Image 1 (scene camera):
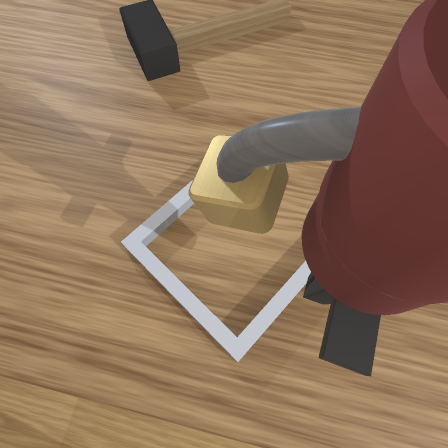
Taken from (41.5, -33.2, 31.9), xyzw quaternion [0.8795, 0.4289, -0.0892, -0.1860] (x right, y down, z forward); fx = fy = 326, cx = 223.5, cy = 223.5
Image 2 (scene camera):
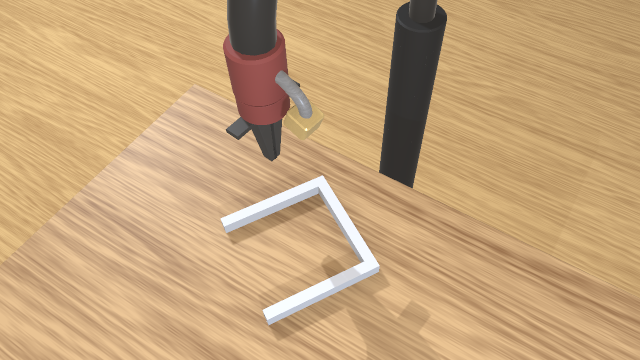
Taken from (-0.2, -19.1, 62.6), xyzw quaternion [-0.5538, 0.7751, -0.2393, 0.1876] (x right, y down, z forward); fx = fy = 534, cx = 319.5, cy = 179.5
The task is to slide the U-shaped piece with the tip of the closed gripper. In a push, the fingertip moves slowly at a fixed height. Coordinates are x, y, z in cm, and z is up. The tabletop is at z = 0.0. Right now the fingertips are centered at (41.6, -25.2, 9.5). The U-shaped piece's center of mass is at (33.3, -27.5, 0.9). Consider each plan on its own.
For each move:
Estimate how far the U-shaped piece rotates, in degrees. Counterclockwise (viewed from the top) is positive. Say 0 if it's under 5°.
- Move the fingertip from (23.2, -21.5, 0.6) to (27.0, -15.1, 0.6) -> -14
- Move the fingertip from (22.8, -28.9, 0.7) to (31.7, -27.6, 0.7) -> 0
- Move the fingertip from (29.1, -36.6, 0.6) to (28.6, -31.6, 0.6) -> -11
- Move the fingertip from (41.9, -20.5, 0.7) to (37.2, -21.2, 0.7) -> 12
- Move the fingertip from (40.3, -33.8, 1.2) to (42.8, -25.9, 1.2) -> 24
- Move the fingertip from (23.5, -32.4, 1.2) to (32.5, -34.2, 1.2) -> 23
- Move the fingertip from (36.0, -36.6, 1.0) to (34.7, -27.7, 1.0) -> 13
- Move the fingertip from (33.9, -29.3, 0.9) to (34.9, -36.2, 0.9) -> 0
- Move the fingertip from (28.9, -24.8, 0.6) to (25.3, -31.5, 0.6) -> 19
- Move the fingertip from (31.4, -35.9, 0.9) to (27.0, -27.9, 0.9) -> -28
